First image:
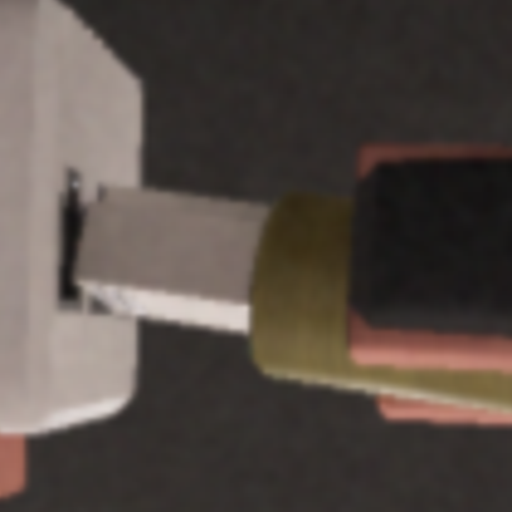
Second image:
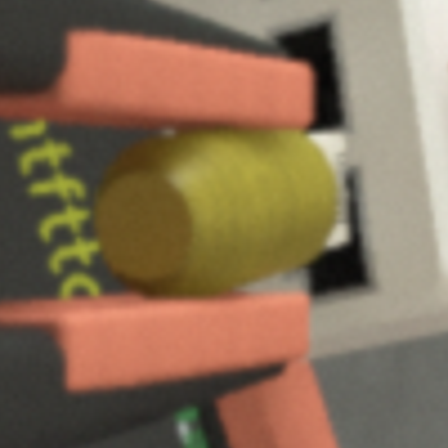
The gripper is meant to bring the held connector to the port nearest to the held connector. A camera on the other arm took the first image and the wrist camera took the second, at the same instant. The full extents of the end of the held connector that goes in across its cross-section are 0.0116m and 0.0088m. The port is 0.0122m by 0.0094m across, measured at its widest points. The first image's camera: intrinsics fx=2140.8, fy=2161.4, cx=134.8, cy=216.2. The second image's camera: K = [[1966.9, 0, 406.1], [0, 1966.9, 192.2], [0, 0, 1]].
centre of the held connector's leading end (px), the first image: (100, 256)
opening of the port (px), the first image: (71, 255)
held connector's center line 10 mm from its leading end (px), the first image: (215, 273)
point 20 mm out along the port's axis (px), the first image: (322, 259)
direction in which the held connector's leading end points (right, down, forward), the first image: [-0.93, -0.13, 0.33]
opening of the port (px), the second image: (332, 236)
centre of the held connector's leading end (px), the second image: (317, 187)
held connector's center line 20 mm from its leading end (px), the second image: (254, 201)
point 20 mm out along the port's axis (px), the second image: (240, 218)
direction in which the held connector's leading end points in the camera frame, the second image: [0.27, -0.07, 0.96]
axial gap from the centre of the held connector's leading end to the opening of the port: 1.7 mm
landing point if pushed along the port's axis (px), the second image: (324, 189)
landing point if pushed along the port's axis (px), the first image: (81, 256)
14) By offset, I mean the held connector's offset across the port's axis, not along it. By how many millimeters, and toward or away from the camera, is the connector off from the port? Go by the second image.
2.2 mm away from the camera.
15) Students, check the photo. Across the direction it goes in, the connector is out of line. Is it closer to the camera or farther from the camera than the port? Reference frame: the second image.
Farther
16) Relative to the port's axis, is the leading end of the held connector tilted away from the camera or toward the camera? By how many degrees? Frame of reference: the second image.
11° away
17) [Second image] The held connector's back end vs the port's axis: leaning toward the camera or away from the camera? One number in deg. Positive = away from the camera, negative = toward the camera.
-11
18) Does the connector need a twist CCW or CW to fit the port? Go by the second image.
It needs an 11° twist CCW.
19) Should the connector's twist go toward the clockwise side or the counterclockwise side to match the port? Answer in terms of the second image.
counterclockwise
